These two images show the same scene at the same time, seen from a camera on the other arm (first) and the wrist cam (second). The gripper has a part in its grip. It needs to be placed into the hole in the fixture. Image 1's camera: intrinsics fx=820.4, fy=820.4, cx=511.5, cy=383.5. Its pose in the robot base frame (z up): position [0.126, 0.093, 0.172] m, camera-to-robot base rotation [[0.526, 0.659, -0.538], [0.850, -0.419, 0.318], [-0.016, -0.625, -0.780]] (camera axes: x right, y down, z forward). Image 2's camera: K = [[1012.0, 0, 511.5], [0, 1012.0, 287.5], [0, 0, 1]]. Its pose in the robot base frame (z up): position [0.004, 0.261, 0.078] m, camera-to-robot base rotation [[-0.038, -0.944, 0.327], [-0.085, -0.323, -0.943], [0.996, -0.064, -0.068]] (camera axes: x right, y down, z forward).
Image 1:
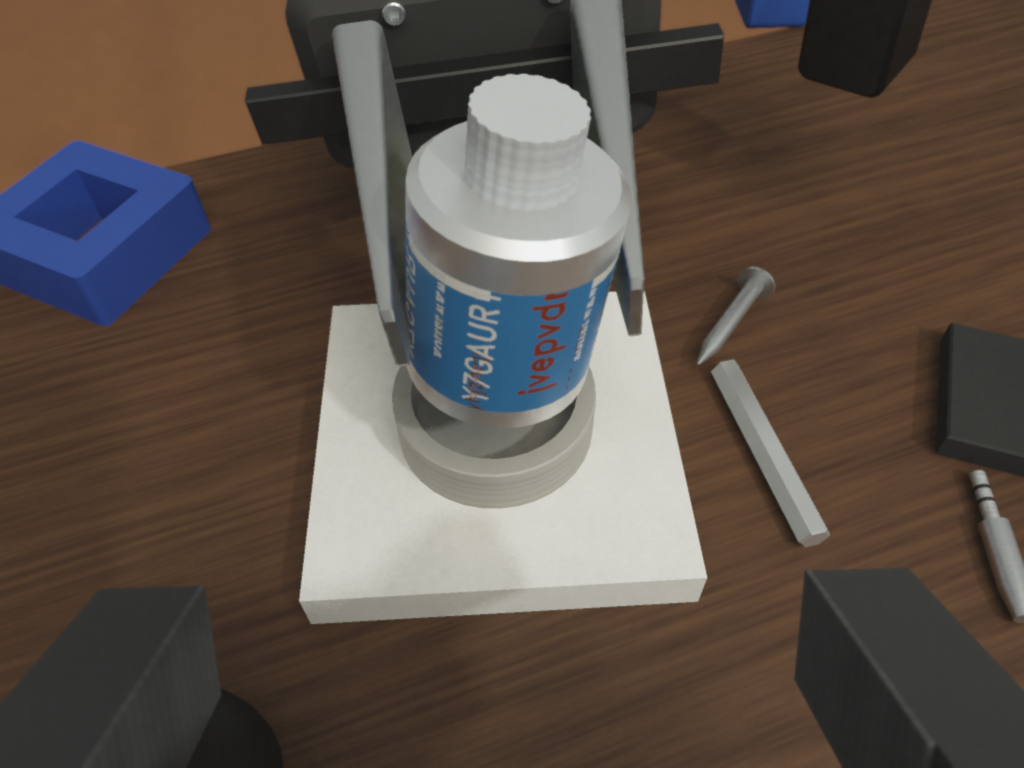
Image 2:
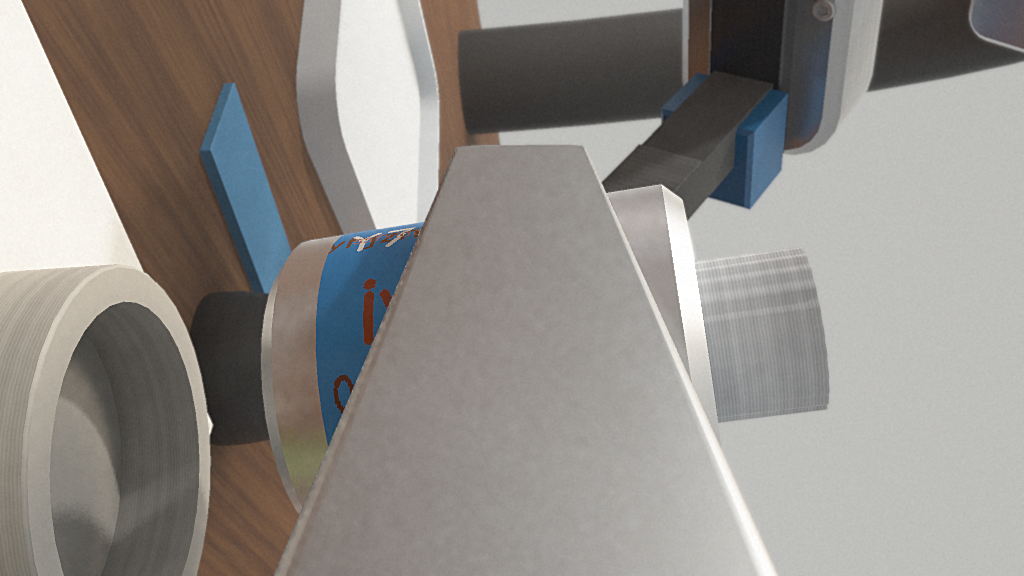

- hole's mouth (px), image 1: (493, 389)
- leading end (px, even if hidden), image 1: (496, 361)
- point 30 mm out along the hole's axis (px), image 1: (488, 296)
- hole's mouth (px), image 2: (136, 466)
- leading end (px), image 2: (318, 394)
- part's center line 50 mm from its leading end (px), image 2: (742, 337)
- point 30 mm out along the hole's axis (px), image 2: (394, 452)
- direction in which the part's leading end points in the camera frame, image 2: [-0.98, 0.14, 0.15]
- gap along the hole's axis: 20.1 mm
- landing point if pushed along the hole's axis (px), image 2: (154, 403)
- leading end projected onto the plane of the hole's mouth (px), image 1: (499, 420)

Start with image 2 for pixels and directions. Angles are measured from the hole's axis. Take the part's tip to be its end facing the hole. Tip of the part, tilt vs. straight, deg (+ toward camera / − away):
-5.5°

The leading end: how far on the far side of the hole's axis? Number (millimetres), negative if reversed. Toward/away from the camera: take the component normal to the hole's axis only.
5.1

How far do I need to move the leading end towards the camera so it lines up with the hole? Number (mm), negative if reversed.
5.1

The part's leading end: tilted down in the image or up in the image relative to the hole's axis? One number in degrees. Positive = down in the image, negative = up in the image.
4.0

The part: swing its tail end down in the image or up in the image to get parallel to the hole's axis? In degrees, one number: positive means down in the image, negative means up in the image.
4.0

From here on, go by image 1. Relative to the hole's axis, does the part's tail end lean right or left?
right

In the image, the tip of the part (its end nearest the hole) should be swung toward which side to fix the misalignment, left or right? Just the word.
right
